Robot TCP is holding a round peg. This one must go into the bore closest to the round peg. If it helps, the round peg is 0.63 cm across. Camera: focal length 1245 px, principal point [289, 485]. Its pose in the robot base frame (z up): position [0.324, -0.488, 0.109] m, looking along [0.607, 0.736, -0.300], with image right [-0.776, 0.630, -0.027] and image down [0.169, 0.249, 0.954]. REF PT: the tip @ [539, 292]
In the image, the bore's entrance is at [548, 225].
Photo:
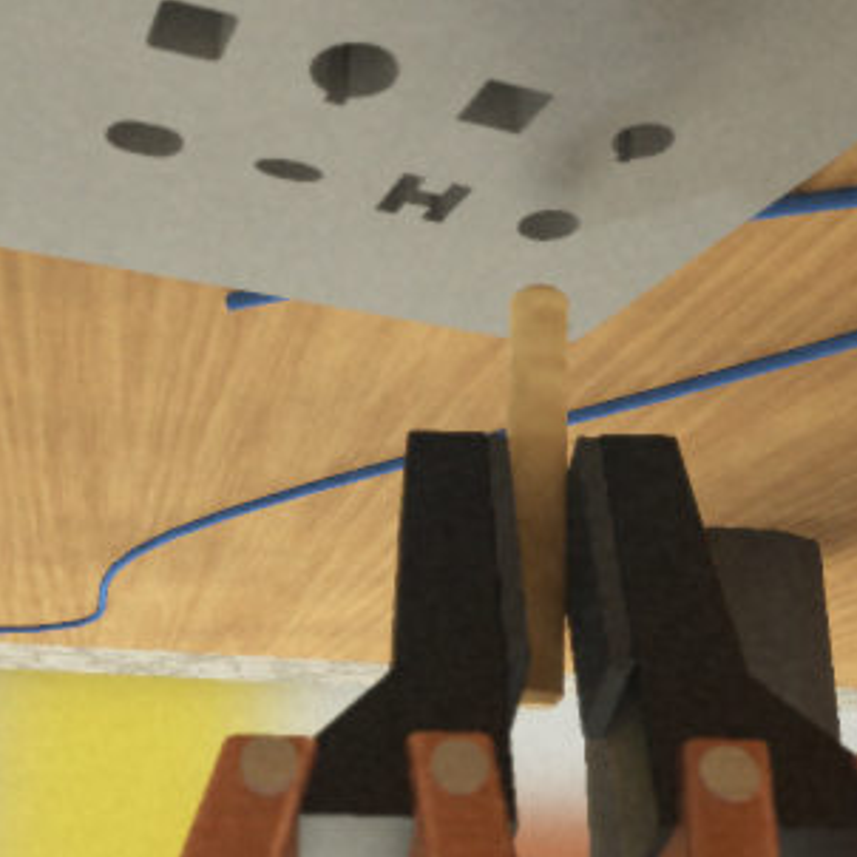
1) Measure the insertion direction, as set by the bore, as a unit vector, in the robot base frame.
[0.00, 0.00, -1.00]
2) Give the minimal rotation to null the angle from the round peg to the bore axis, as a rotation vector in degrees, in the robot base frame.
[-1, -2, 0]
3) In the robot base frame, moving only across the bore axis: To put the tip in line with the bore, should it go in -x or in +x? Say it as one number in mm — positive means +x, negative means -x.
-1.5
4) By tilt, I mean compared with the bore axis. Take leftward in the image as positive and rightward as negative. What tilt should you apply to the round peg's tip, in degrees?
2.7°
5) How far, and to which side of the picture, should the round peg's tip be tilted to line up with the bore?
2.7° to the left
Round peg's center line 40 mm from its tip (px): [533, 657]
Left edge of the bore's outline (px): [517, 228]
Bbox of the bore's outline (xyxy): [517, 209, 579, 240]
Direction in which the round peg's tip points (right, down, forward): [0.07, -0.95, 0.29]
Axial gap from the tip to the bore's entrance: 7.6 mm
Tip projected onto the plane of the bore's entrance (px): [536, 230]
